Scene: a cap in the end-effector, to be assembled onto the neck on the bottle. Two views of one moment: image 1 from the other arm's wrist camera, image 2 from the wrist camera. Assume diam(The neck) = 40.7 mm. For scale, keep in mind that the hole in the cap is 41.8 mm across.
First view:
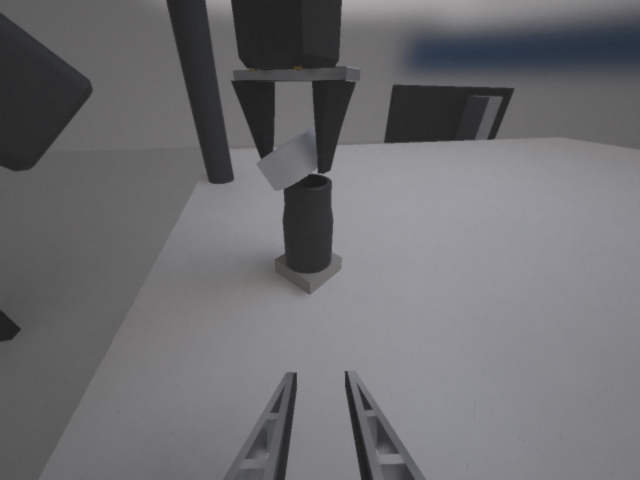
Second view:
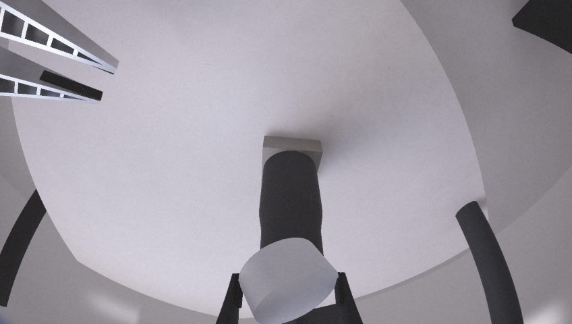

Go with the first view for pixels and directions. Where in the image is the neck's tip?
x=307, y=180
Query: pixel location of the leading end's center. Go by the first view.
x=300, y=173
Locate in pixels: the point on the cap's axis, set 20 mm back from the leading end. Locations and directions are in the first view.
x=284, y=148
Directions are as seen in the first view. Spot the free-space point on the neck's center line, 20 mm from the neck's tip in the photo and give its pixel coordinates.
x=307, y=155
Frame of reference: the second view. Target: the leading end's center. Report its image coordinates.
x=279, y=269
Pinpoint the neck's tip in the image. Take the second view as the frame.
x=291, y=261
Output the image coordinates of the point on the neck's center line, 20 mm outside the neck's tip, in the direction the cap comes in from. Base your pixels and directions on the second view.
x=292, y=290
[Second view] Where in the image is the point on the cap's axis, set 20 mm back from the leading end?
x=297, y=297
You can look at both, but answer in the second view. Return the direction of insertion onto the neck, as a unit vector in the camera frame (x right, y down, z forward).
[0.00, -0.66, 0.75]
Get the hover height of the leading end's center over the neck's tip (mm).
12 mm
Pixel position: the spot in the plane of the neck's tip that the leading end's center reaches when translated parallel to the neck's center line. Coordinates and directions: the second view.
x=279, y=249
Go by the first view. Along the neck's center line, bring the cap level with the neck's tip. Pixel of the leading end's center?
x=300, y=188
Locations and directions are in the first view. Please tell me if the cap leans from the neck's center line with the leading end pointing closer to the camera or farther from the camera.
closer
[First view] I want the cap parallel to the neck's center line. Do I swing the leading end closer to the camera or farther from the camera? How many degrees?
farther, 5°
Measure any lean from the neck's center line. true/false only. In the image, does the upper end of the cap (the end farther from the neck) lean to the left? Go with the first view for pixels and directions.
true
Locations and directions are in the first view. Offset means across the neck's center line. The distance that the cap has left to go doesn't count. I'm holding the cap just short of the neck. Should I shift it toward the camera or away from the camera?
I should shift it away from the camera.
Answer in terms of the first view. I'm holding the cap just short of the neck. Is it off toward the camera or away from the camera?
It's off toward the camera.
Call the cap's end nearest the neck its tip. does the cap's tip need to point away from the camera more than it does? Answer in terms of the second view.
no
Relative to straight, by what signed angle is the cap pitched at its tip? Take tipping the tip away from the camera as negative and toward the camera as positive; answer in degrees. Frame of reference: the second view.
-17°
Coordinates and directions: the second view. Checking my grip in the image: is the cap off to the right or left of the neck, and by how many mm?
Left, 7 mm
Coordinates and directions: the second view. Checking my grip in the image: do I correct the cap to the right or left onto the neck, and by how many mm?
Right, 7 mm
